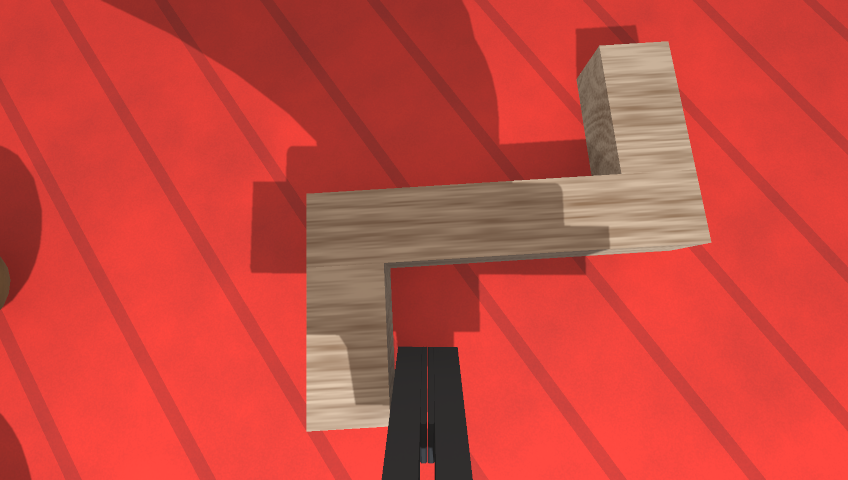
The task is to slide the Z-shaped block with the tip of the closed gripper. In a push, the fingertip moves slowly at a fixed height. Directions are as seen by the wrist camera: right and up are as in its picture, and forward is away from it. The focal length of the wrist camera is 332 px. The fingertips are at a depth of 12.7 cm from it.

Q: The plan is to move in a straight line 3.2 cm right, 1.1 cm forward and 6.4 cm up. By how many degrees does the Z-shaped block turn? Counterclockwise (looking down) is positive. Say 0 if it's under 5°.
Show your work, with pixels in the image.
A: The push goes from (427, 364) to (505, 199).
In the image, it goes mostly up.
The center of mass is at (498, 223).
The push's line passes through the center of mass.
Pushing up, through the center of mass, slides it with almost no turn.
Answer: 0

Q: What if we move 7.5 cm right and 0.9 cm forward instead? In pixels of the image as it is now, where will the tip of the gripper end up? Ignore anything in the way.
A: (610, 356)

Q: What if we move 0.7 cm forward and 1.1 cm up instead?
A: (427, 332)

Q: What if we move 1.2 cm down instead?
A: (427, 397)

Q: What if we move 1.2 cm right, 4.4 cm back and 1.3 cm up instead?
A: (479, 381)

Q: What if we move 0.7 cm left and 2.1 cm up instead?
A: (410, 308)
